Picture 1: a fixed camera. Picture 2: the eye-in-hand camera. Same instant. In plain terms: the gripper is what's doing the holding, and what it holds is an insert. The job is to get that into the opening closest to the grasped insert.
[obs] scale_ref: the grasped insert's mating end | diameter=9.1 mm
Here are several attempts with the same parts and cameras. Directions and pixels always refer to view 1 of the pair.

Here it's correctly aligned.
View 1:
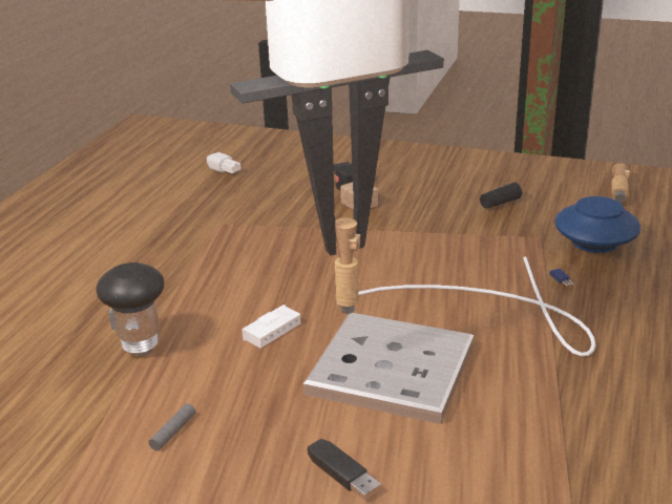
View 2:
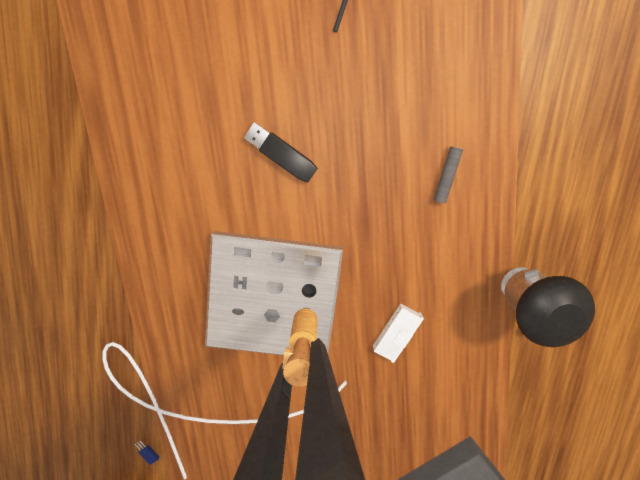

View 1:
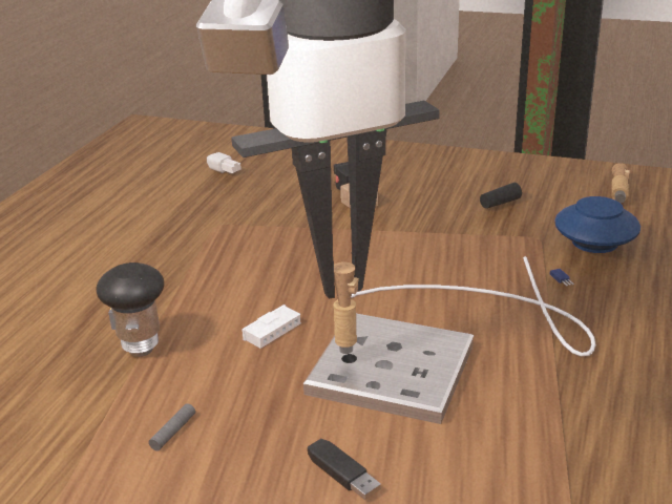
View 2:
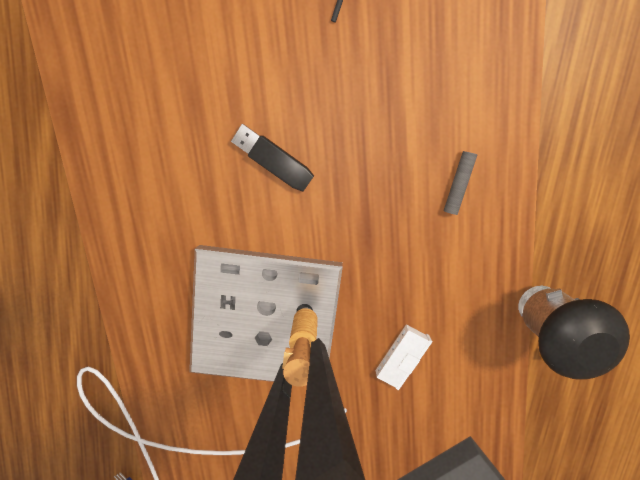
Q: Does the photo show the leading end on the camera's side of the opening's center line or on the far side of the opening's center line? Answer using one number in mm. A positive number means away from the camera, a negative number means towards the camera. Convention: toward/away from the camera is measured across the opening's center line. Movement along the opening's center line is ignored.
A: -2
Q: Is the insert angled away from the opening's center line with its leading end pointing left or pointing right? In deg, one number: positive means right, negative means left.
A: 0
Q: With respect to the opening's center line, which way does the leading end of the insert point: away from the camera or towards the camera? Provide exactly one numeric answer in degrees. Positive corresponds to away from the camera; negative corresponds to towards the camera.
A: 0
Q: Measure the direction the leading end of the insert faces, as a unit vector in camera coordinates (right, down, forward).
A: [0.03, 0.87, 0.49]

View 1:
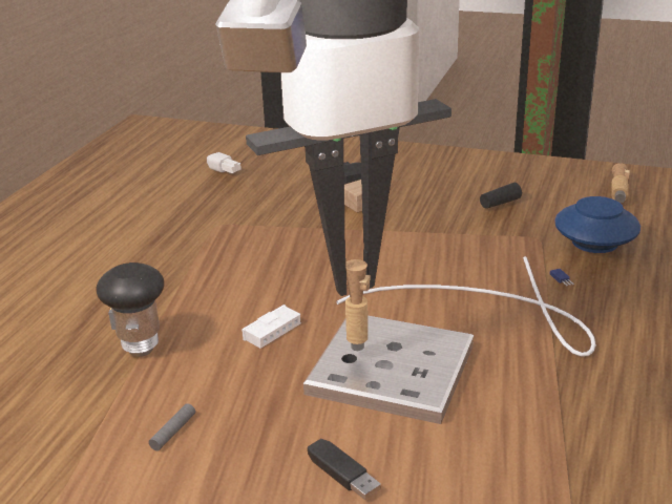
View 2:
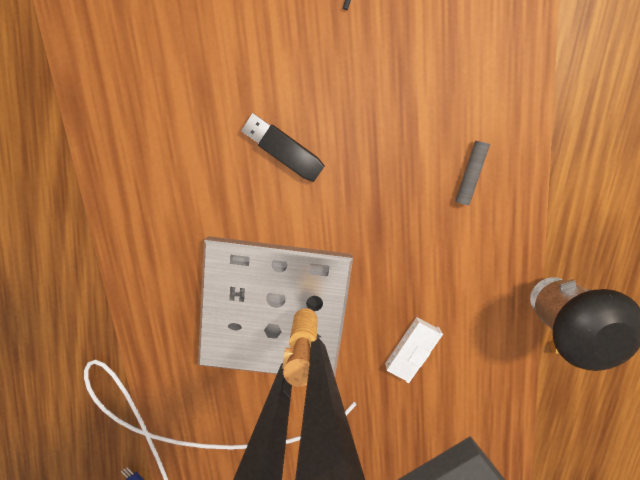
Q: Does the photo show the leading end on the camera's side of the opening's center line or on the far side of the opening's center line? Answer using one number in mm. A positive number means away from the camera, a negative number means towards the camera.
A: 3
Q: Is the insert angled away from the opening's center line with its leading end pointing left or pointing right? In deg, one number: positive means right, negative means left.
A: 0
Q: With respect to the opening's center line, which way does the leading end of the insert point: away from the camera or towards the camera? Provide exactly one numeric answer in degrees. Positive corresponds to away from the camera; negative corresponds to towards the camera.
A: 0
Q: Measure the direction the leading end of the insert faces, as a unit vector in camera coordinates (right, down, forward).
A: [0.03, 0.87, 0.49]
